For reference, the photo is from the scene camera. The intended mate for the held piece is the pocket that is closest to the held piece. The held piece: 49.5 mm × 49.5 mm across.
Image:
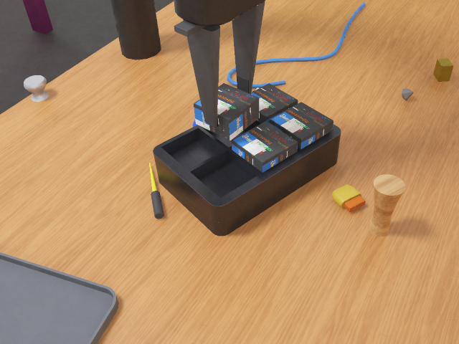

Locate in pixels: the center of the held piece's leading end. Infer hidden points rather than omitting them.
(227, 121)
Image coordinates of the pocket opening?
(232, 127)
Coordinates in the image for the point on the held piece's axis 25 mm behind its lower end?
(226, 102)
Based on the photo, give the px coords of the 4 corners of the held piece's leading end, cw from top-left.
(196, 124), (225, 103), (258, 118), (230, 140)
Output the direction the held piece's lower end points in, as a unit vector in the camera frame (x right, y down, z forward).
[0.05, 0.74, 0.67]
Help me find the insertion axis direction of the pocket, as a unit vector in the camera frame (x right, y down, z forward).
[0.05, 0.74, 0.67]
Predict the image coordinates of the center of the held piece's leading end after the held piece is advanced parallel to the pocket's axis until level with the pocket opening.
(228, 133)
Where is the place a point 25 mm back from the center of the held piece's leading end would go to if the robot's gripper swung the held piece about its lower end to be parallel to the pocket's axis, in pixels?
(226, 102)
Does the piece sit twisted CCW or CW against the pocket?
It sits twisted 11° CCW.
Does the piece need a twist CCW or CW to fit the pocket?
It needs an 11° twist CW.
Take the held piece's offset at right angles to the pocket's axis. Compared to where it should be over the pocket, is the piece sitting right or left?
left
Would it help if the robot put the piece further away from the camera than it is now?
Yes
